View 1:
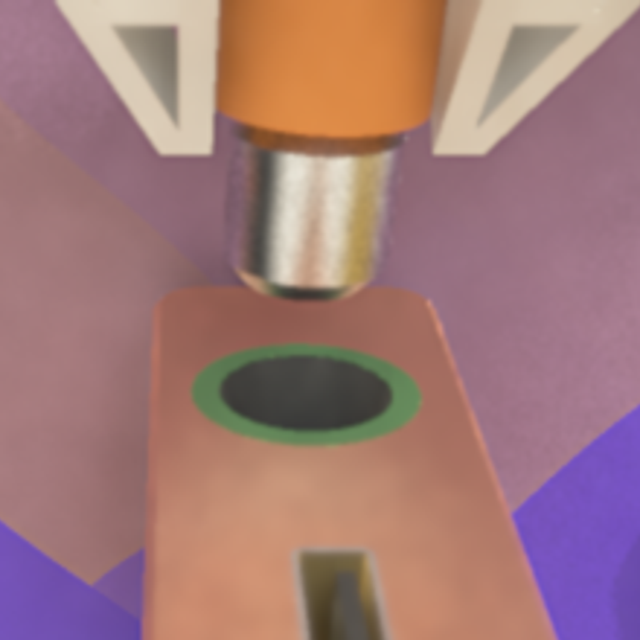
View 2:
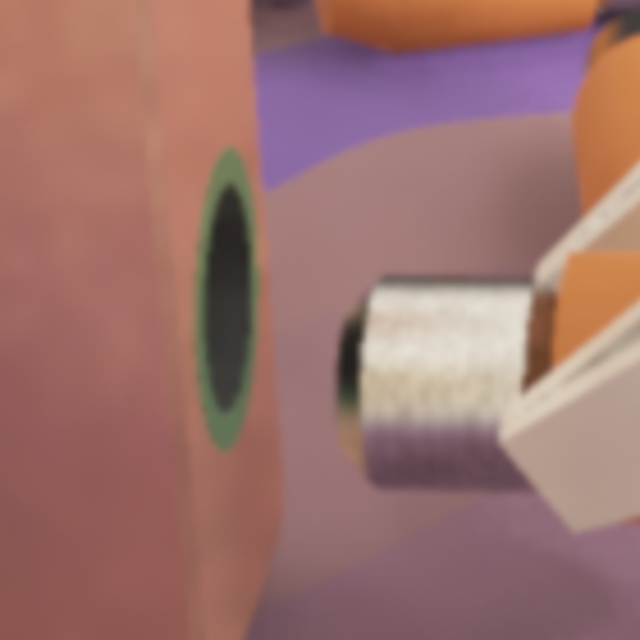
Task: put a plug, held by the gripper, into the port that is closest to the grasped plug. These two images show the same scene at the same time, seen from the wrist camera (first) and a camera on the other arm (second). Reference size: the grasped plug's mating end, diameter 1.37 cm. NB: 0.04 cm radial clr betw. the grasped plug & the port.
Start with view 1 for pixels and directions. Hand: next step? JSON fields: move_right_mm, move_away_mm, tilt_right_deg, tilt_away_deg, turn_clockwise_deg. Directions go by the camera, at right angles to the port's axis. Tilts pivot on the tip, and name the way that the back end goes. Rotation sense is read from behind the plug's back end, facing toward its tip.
{"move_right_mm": 0.9, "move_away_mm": -5.9, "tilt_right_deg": -2, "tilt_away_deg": 0, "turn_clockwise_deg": 0}
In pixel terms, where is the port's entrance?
[305, 392]
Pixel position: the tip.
[302, 278]
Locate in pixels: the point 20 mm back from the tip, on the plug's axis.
[328, 17]
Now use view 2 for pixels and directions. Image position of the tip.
[351, 380]
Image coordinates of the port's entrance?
[228, 298]
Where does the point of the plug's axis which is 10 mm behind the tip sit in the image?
[506, 383]
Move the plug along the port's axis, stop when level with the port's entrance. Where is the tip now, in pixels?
[235, 380]
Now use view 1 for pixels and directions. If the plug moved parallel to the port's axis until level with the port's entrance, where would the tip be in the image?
[297, 361]
